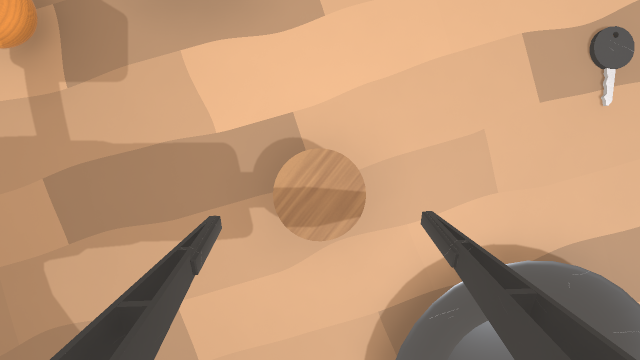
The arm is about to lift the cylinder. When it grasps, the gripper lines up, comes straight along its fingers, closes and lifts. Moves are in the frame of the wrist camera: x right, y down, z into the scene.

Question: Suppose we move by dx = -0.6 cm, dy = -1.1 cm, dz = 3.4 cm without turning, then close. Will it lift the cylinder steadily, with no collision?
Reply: Yes.

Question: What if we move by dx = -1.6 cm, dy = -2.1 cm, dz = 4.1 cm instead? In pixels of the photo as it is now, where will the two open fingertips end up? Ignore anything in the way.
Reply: (217, 179) and (373, 176)

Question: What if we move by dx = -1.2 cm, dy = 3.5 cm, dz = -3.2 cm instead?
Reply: (162, 324) and (418, 315)
